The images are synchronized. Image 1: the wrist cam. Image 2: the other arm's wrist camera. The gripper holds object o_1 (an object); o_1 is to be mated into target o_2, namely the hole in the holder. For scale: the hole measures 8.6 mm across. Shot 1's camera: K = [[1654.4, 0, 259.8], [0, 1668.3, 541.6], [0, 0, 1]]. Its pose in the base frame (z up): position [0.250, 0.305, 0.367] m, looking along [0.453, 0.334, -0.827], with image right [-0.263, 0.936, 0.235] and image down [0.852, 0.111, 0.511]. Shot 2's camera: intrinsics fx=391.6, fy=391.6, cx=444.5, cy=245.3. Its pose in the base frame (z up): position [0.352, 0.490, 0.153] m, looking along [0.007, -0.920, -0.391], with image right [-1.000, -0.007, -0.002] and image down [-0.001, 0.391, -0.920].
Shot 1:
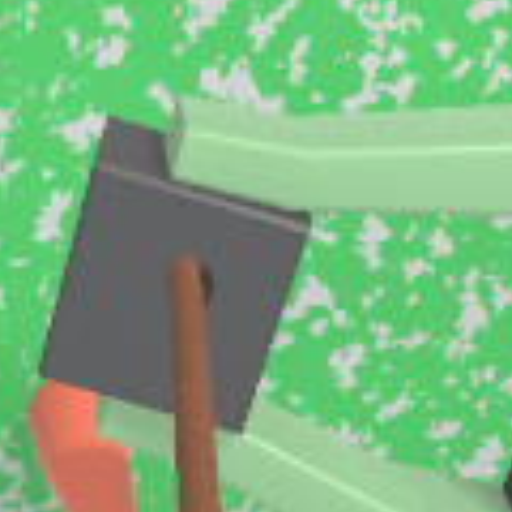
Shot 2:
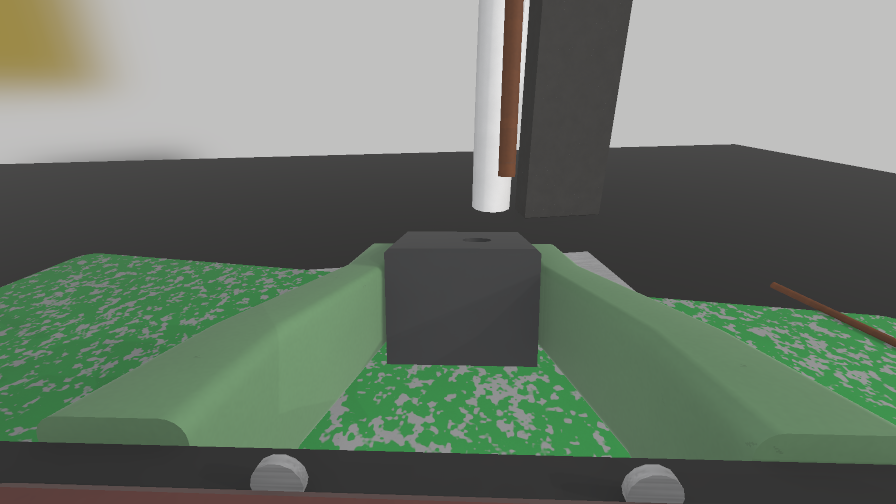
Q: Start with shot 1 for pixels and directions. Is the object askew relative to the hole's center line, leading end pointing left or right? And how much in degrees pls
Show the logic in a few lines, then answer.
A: Leading end at [184, 270]
50 mm back along its center line: [192, 397]
If it were straight, that would be at [169, 396]
The difference has a component of 23.1 px right
At about 7.65 px/mm, that's 23.1 / 7.65 = 3.0 mm
Its rear end leans asin(3.0 / 50) = 3° that way, so its leading end points left
Final answer: 3° left

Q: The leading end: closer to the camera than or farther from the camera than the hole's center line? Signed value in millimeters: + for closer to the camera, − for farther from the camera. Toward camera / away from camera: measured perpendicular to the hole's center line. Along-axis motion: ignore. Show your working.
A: Shot 1: leading end at [184, 270], hole at [189, 285]
Shot 2: leading end at [506, 176], hole at [476, 240]
Let g be the gap along the axis, d the offset away from shot 1's camera, and s the offset to the right in shot 1
s ≈ -1.1 mm
In shot 1 it looks -2.2 mm out along the axis: 0.33 g + 0.94 d + 0.01 s = -2.2
In shot 2 it looks 18.6 mm out along the axis: 0.99 g - 0.03 d - 0.14 s = 18.6
Solving: g = 18.4 mm, d = -8.8 mm
Final answer: 8.8

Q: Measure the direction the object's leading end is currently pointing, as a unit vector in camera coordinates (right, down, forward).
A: [-0.06, -0.47, 0.88]

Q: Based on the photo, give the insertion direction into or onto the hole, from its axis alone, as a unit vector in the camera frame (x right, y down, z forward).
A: [0.00, -0.47, 0.88]

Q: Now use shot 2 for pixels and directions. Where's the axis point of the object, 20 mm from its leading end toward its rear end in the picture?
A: [509, 104]

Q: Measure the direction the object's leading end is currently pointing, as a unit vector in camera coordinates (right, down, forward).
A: [-0.01, 0.98, 0.21]

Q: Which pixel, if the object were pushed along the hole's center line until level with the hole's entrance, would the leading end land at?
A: [505, 238]

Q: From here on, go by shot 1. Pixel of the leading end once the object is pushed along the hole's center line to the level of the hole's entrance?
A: [188, 234]

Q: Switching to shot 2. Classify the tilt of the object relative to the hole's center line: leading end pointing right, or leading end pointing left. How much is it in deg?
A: 1° left

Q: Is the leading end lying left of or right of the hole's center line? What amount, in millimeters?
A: 8.3 mm right

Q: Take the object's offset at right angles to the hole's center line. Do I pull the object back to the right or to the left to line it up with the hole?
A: left
